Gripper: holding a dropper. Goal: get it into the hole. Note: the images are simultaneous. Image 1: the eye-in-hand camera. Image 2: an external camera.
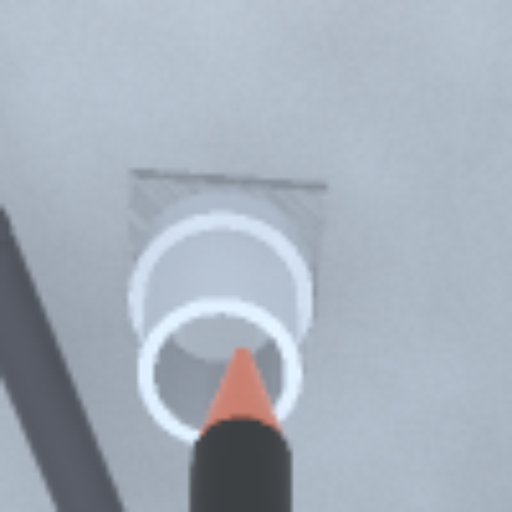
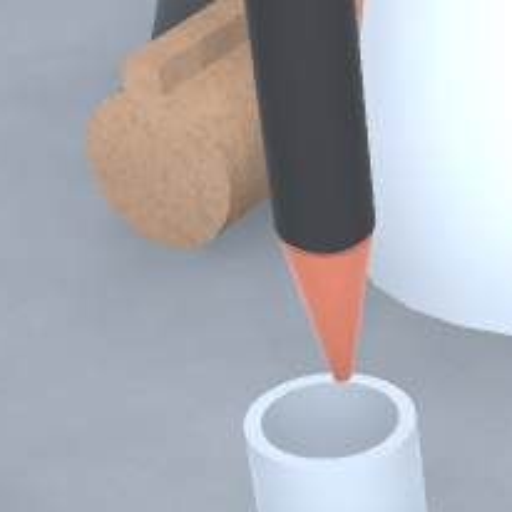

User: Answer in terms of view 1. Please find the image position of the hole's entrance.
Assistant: (219, 374)
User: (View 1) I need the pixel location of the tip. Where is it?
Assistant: (242, 355)
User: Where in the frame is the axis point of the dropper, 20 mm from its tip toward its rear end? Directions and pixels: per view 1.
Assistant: (241, 453)
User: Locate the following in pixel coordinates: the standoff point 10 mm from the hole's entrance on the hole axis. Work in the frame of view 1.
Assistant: (218, 413)
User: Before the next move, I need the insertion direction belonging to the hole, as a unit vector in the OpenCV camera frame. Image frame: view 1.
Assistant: [0.01, -0.58, 0.82]
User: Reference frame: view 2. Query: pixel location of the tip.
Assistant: (342, 376)
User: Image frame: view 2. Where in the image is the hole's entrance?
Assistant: (330, 419)
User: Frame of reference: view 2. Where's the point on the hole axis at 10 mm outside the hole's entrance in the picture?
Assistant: (319, 343)
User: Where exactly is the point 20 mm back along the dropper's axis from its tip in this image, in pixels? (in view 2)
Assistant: (325, 230)
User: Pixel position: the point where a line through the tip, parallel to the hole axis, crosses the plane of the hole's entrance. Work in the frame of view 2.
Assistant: (344, 397)
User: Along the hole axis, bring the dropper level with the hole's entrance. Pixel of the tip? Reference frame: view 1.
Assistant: (242, 344)
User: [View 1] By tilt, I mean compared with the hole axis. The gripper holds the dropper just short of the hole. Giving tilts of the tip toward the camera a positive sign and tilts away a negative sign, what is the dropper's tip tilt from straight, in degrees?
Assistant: +6.7°
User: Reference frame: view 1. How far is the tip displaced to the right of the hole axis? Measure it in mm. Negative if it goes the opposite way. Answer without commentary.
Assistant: +2.6
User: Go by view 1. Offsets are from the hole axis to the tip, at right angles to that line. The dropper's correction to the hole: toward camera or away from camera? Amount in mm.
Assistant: Away from camera, 3.9 mm.
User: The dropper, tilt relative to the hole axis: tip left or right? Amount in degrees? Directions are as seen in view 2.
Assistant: 0.9° left
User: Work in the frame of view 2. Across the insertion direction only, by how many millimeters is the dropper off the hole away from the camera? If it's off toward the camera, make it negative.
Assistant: +4.3 mm
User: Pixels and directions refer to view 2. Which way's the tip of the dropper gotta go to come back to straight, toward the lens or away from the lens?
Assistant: Toward
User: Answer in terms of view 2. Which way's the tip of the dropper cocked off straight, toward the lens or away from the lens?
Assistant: Away
